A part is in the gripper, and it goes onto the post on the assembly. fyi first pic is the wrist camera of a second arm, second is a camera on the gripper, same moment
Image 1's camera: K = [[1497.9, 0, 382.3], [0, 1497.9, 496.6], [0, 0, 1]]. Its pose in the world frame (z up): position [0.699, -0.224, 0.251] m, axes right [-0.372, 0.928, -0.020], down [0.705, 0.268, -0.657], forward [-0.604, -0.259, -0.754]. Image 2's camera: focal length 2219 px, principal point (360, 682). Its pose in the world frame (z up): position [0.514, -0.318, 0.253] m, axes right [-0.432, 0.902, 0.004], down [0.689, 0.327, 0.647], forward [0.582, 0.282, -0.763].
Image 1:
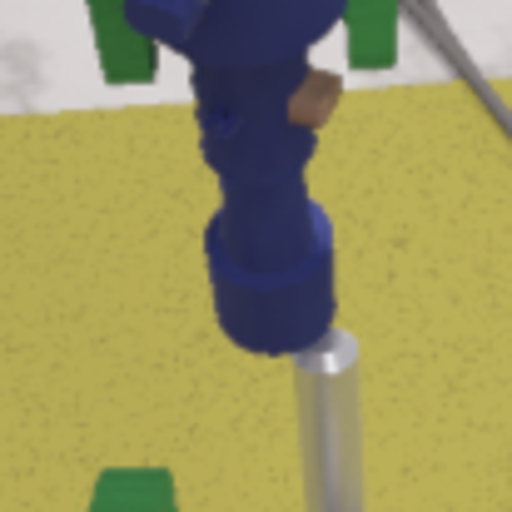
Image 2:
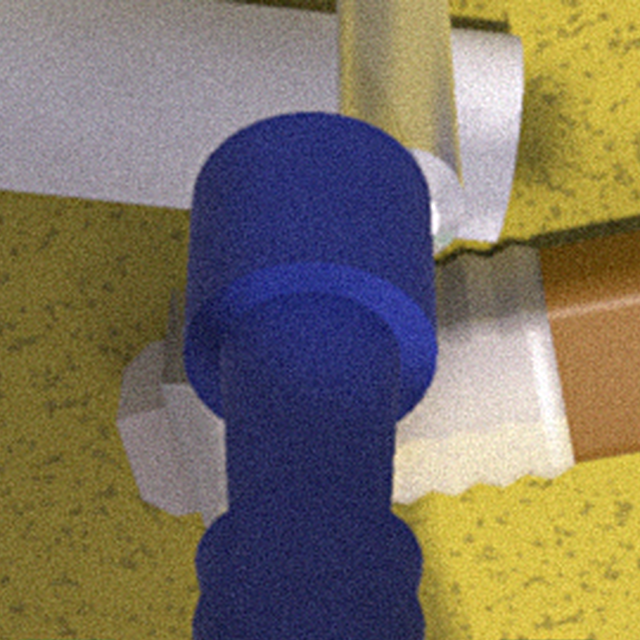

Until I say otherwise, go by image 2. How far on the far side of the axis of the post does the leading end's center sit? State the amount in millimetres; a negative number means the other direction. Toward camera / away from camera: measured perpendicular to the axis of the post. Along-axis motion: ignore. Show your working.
Image 2: leading end at (311, 205), post at (400, 220)
Image 1: leading end at (276, 307), post at (323, 339)
Let g be the gap along the axis, d the offset away from image 2's camera, and s the offset to the right in image 2
s ≈ -5.6 mm
In image 2 it looks -1.1 mm out along the axis: 0.48 g + 0.88 d + 0.04 s = -1.1
In image 1 it looks 4.3 mm out along the axis: 0.73 g - 0.68 d = 4.3
Solving: g = 3.3 mm, d = -2.8 mm
=> -2.8

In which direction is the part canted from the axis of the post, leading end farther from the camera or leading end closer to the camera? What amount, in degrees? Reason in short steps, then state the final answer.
Leading end at (311, 205)
30 mm back along its center line: (309, 569)
If it were straight, that would be at (304, 481)
The difference has a component of 95.1 px farther from the camera
At about 15.09 px/mm, that's 95.1 / 15.09 = 6.3 mm
Its tail end leans asin(6.3 / 30) = 12° that way, so its leading end points closer to the camera
=> 12° closer
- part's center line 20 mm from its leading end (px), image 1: (264, 201)
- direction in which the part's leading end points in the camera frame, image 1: [0.00, 0.48, 0.87]
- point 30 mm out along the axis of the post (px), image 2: (409, 489)
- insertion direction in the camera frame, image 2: [0.00, -0.65, 0.76]
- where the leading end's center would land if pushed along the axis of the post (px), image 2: (312, 181)
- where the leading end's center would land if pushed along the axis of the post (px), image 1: (278, 327)
